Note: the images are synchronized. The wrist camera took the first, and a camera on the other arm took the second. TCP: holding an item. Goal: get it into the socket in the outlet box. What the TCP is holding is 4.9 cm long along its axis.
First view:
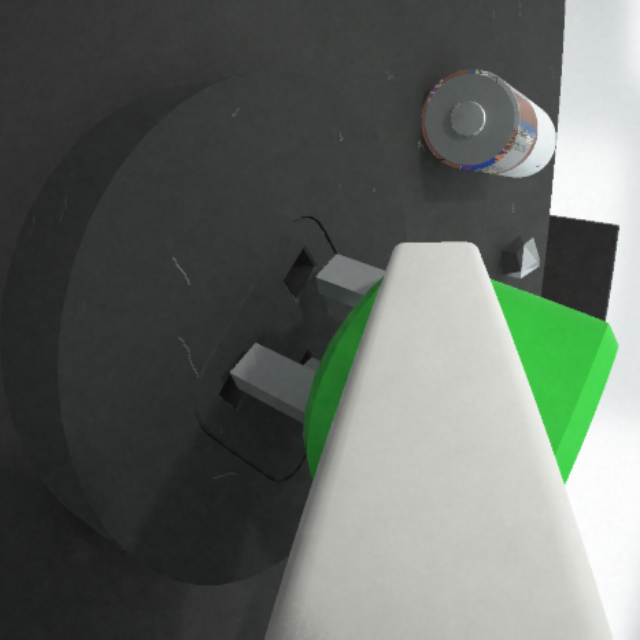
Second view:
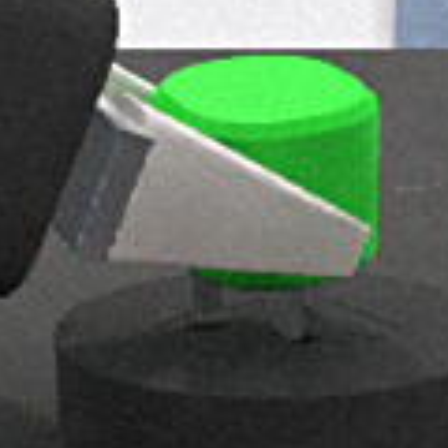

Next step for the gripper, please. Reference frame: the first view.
Swing the item's rear end 10° toward the top of the picture and 4° to the near side, pivoting on its leading end. Turn it 10° counterclockwise, as seen from its rear end. Move the item 0.7 mm toward the bottom of the picture and 1.8 mm to the far side. Then push it straight in.
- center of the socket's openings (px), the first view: (294, 354)
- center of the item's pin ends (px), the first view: (298, 351)
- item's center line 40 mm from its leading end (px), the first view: (512, 447)
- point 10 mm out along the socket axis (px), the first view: (341, 366)
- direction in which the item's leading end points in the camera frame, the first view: [-0.88, -0.36, 0.30]
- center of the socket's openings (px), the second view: (277, 327)
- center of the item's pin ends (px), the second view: (271, 316)
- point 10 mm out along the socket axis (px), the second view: (276, 280)
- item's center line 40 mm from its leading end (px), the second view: (264, 131)
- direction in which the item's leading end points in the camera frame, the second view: [0.04, 0.89, 0.46]
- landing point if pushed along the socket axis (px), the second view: (271, 325)
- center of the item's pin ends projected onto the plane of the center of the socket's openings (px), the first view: (290, 349)
